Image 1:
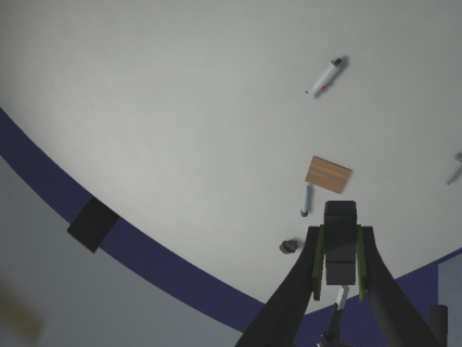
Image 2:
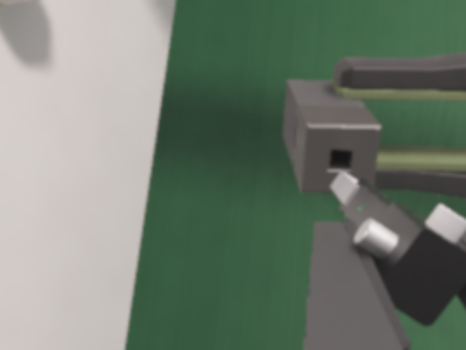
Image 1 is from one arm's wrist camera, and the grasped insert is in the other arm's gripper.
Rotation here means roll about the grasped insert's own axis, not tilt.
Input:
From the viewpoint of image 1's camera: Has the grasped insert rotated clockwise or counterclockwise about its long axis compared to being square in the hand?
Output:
Counterclockwise

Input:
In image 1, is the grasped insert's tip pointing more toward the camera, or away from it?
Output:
Toward

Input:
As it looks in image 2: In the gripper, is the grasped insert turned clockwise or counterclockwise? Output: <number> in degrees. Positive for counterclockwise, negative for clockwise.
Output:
-31
